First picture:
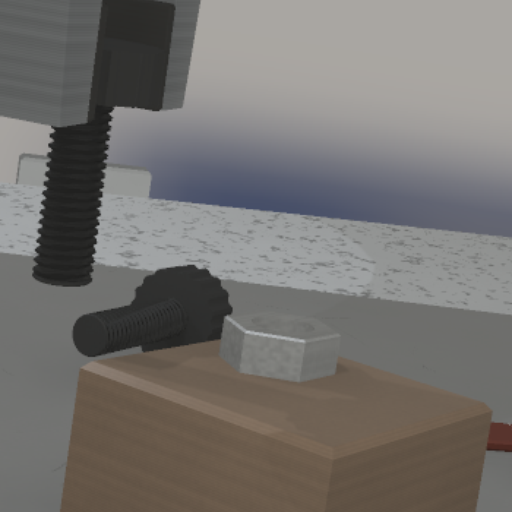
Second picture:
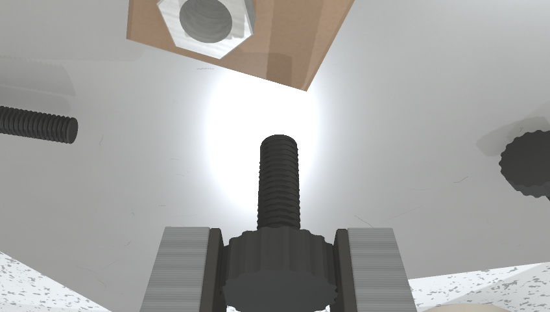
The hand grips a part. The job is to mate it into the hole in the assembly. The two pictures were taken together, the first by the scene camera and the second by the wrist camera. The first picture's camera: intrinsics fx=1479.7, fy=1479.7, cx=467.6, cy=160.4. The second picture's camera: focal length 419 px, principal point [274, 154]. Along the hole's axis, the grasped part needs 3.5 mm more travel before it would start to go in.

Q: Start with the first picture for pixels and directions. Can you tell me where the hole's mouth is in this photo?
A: [283, 324]

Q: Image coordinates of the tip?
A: [61, 279]

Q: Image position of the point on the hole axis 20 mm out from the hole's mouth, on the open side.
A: [300, 210]

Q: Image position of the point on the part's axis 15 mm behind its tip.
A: [73, 191]

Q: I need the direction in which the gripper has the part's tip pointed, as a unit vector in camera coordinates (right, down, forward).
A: [-0.16, 0.98, 0.13]

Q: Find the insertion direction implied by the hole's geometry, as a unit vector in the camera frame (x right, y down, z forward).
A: [-0.16, 0.98, 0.10]

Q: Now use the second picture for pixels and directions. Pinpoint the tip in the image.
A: [279, 146]

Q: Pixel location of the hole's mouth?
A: [205, 20]

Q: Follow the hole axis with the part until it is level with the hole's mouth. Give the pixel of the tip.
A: [279, 136]

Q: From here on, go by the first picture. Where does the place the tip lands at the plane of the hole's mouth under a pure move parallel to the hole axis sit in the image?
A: [59, 299]

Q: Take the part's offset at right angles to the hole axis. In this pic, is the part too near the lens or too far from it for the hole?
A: Too near

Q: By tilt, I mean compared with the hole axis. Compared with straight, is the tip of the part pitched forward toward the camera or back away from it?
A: The tip is pitched back away from the camera.

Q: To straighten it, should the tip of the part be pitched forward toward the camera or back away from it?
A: The tip should be pitched forward toward the camera.
